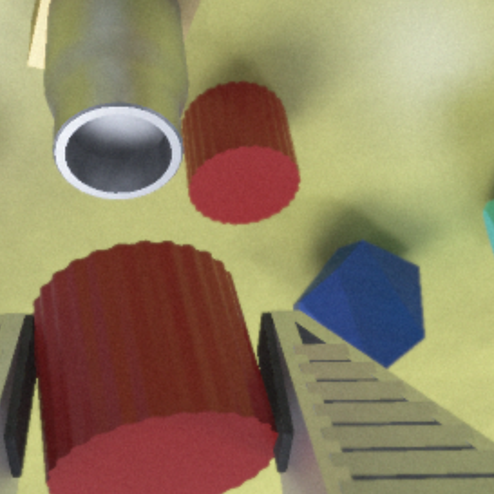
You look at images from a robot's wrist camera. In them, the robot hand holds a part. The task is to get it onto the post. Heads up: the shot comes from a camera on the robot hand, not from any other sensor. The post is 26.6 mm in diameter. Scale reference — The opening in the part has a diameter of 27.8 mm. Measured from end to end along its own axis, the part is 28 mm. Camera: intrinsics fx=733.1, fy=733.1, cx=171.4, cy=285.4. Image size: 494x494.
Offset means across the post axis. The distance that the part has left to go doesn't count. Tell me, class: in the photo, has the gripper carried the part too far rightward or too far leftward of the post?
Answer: It has carried it too far rightward.
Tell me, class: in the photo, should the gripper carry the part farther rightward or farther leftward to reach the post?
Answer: It should carry it farther leftward.
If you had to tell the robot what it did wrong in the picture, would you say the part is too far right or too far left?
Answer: I'd say it's too far right.
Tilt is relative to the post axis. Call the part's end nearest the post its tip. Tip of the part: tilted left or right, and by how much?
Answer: Left by 7°
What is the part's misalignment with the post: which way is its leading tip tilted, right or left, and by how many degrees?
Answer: Left, 7 degrees
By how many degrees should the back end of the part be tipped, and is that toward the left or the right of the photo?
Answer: 7°, toward the left.
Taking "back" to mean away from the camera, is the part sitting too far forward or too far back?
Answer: too far forward
